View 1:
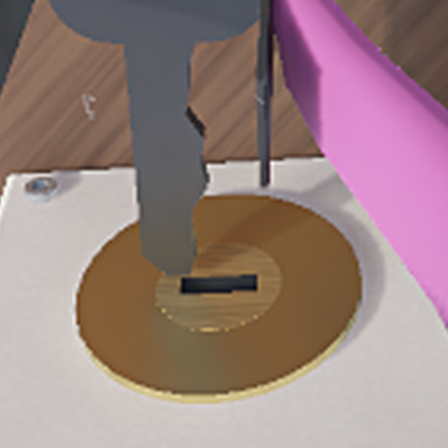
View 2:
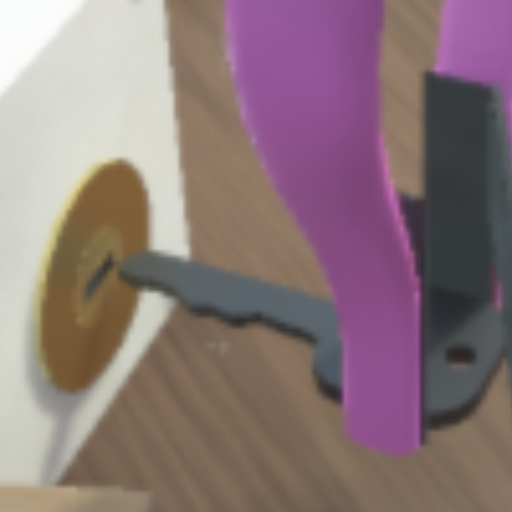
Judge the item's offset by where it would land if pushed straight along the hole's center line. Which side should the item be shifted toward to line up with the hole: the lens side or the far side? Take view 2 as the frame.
the lens side

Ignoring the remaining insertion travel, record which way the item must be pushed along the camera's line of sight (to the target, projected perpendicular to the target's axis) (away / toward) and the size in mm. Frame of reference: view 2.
Toward, 4.1 mm

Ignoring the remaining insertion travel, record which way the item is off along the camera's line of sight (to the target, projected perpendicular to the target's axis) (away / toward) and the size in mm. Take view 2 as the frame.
Away, 4.1 mm

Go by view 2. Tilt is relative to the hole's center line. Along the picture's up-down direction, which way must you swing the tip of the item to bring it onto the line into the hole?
Downward

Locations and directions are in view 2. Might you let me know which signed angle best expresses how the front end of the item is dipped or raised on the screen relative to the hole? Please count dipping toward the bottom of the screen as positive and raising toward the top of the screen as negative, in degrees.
-2°

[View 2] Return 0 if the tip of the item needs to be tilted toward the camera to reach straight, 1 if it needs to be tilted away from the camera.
0

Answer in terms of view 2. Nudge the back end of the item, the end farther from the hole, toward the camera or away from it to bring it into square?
Away from it

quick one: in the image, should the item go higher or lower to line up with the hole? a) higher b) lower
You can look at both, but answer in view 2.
b
